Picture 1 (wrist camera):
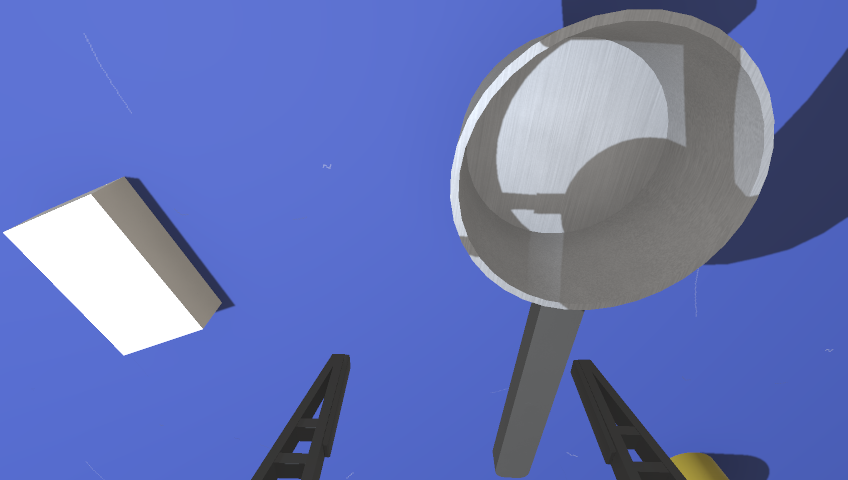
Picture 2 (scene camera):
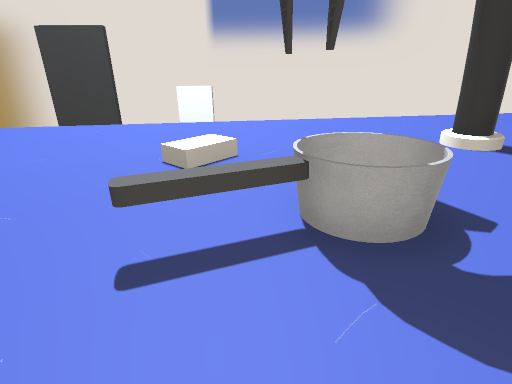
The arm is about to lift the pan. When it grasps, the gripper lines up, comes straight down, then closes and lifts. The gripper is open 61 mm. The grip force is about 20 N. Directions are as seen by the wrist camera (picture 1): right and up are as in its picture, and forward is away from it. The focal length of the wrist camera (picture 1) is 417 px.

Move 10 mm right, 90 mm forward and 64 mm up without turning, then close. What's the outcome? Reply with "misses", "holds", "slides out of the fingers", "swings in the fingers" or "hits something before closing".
swings in the fingers

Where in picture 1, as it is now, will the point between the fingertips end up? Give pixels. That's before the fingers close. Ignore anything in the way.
[464, 179]

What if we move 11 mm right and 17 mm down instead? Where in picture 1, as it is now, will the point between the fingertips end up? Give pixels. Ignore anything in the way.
[501, 425]

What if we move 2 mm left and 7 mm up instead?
[454, 338]

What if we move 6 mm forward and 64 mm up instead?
[458, 136]
